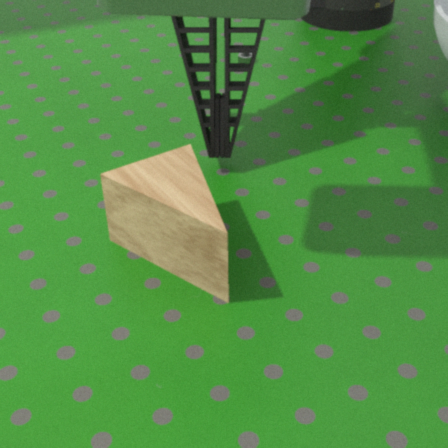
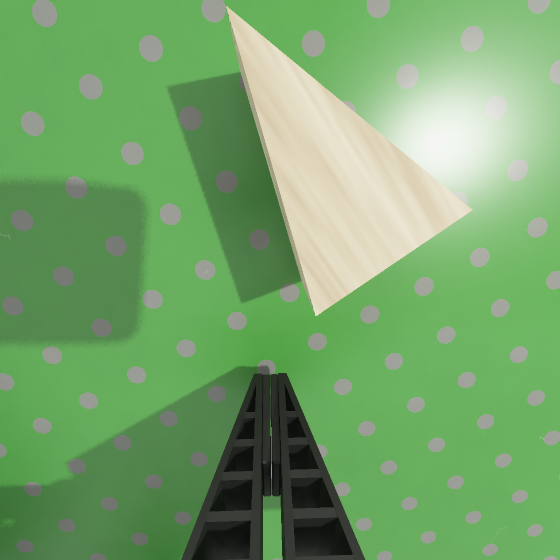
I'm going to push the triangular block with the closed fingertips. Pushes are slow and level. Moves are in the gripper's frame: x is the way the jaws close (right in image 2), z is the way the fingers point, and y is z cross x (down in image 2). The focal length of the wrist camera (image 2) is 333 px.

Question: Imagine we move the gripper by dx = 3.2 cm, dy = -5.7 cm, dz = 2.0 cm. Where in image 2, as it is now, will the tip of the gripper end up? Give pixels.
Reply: (377, 205)

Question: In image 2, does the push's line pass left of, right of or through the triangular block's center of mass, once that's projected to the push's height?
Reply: Right of it

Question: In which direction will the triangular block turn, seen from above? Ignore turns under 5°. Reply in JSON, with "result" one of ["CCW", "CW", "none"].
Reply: {"result": "CCW"}

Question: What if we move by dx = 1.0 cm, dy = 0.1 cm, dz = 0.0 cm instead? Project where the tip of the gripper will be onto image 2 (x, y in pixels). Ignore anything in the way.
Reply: (300, 393)

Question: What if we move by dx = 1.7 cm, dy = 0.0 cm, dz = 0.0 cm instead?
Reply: (319, 390)
